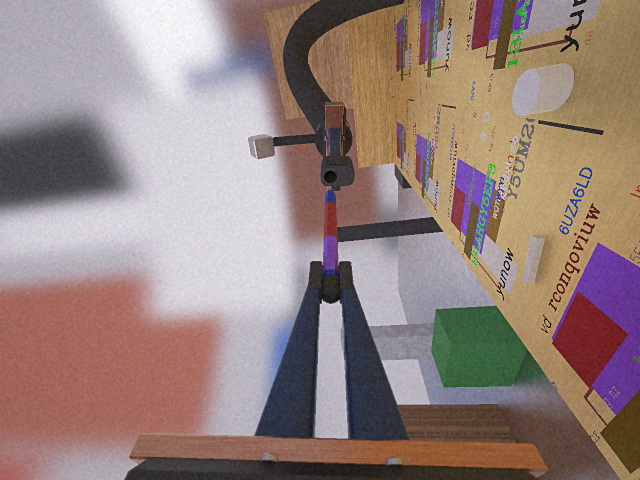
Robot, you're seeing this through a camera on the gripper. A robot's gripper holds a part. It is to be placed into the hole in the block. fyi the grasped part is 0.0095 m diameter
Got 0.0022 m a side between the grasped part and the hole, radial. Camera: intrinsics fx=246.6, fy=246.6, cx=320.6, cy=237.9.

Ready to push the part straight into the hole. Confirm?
Yes. It's lined up and straight, so slide it straight in.
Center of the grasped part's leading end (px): (330, 186)
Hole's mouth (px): (330, 176)
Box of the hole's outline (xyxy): [323, 170, 336, 183]
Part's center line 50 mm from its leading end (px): (330, 211)
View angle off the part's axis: 23°
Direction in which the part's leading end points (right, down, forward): [0.03, -0.58, 0.82]
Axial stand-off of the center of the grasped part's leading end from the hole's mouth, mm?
Unclear from this far: probably 25 to 53 mm. A closer look would help.
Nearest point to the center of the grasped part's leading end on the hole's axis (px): (330, 187)
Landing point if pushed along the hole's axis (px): (330, 176)
